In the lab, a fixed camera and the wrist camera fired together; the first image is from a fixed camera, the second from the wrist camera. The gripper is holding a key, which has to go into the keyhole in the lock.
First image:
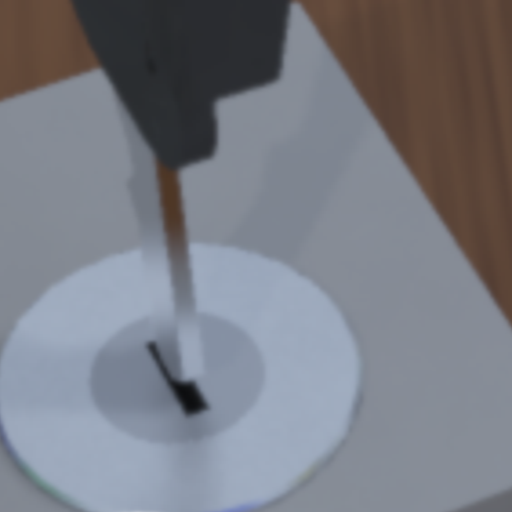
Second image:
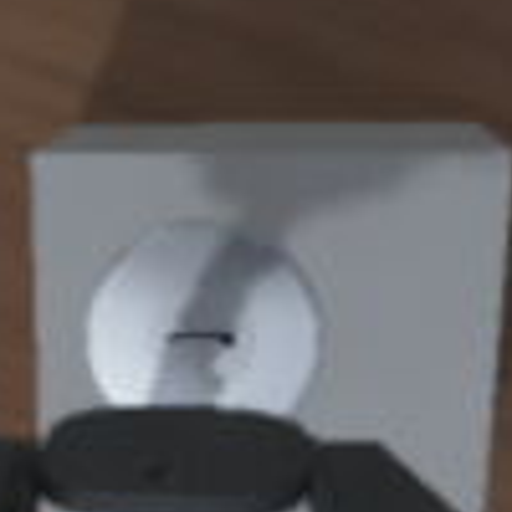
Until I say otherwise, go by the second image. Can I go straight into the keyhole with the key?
Yes. It's lined up and straight, so guide it straight in.
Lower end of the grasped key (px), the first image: [177, 365]
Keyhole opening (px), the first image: [177, 376]
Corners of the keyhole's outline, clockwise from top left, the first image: [144, 344], [168, 335], [210, 409], [186, 418]
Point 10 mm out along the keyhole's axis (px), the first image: [167, 297]
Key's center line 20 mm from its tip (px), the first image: [154, 201]
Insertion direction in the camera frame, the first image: [-0.02, 0.62, 0.79]
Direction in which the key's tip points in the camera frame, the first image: [-0.02, 0.62, 0.78]
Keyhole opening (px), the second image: [200, 340]
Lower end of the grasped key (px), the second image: [200, 343]
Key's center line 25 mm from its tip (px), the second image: [187, 399]
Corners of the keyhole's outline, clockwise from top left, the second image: [166, 331], [234, 332], [234, 348], [166, 347]
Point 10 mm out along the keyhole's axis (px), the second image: [195, 360]
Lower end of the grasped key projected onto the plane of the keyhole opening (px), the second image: [200, 340]
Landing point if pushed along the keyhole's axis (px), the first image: [178, 375]
